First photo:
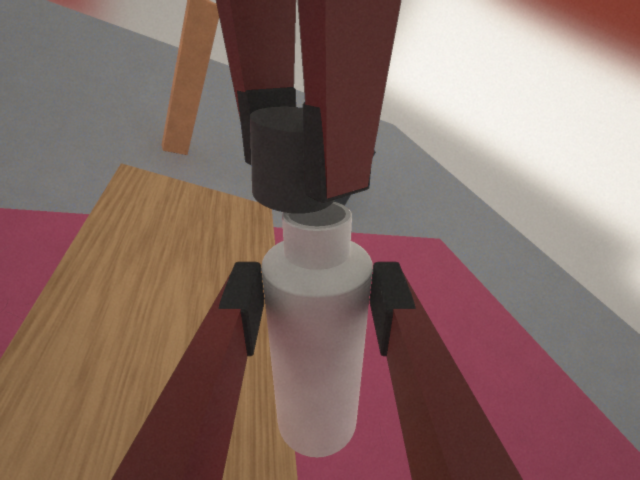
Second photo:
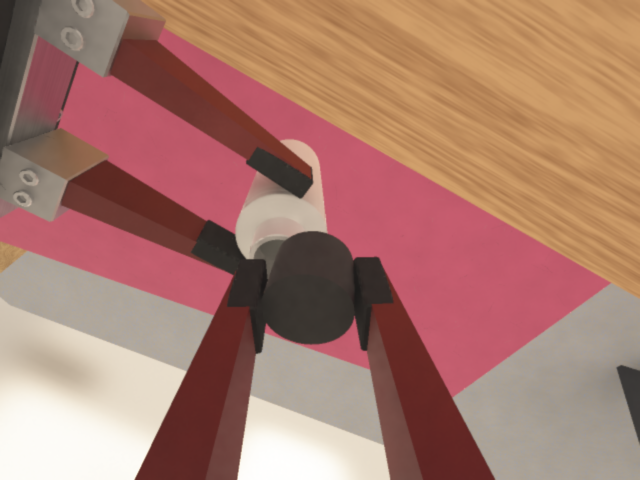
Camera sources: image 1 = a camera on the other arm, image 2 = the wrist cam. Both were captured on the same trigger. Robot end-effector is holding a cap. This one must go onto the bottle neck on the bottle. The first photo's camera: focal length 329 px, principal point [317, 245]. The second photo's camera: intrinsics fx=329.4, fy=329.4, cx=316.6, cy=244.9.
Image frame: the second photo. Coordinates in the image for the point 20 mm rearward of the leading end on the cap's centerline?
[307, 309]
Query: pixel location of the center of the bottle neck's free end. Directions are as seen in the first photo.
[317, 213]
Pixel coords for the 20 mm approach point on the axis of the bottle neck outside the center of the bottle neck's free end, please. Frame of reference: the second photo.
[272, 303]
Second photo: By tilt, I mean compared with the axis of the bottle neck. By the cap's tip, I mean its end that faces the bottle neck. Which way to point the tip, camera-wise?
Away from the camera.
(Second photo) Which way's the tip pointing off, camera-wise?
Toward the camera.
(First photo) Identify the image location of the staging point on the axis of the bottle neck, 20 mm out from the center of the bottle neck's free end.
[317, 137]
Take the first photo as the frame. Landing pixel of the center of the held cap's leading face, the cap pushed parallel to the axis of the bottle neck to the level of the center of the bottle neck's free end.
[294, 199]
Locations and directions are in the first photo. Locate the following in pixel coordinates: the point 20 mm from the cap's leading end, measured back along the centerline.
[297, 122]
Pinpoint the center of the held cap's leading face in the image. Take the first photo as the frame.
[294, 193]
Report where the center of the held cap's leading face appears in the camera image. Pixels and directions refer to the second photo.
[314, 264]
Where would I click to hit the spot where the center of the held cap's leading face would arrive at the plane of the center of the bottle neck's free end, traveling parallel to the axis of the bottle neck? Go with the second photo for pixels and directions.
[314, 260]
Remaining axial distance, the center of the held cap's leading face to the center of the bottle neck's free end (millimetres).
2 mm
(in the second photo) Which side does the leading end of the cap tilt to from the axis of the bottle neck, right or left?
Right
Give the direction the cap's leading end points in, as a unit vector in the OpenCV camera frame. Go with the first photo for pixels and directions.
[-0.08, 0.82, 0.57]
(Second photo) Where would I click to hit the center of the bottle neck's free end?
[278, 261]
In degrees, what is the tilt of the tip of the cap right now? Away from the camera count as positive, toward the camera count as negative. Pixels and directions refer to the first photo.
+4°
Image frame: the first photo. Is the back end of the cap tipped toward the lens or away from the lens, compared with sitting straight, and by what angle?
Toward the lens, 4°
